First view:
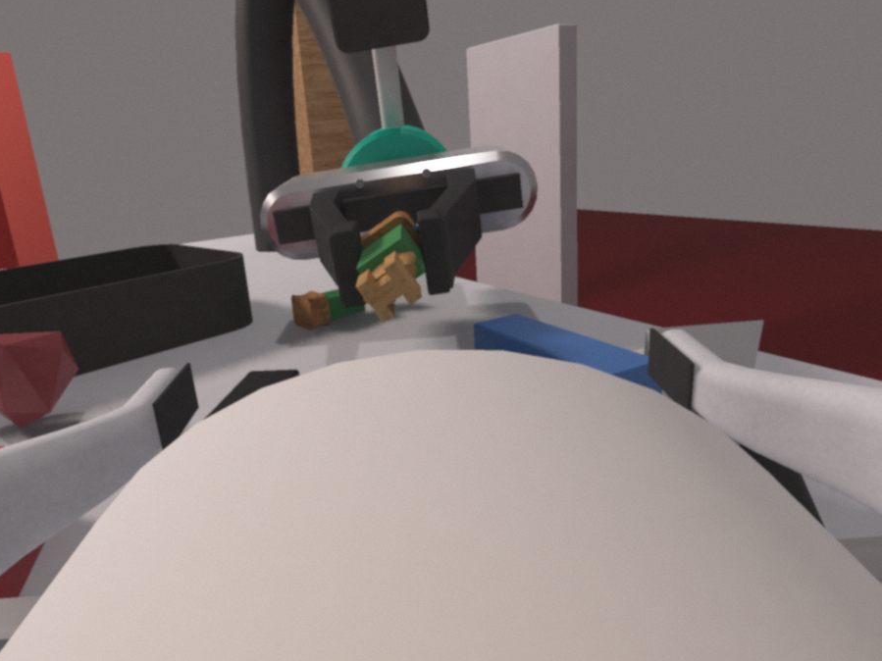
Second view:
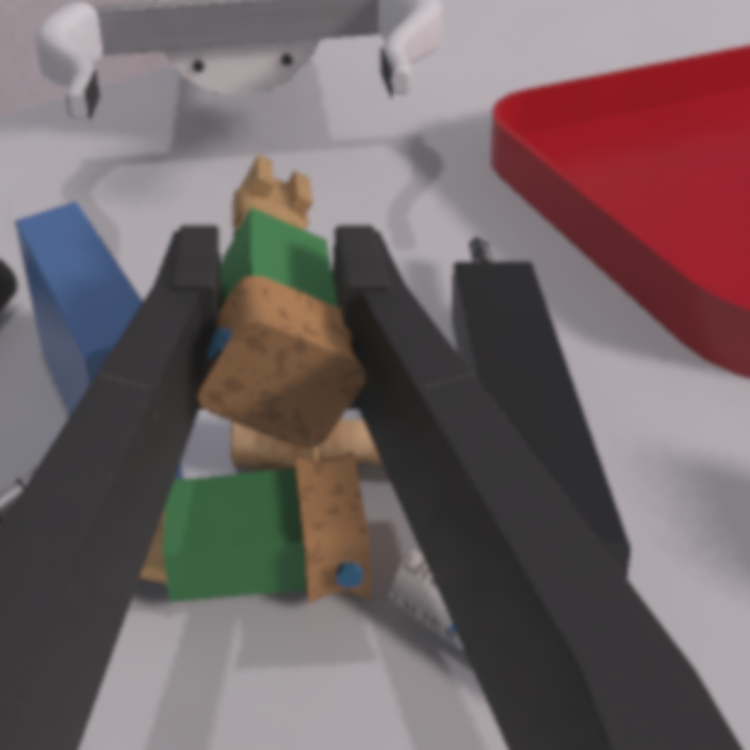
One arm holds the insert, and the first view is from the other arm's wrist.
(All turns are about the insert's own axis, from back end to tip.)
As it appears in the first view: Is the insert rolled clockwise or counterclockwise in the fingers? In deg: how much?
Counterclockwise, 26.5°
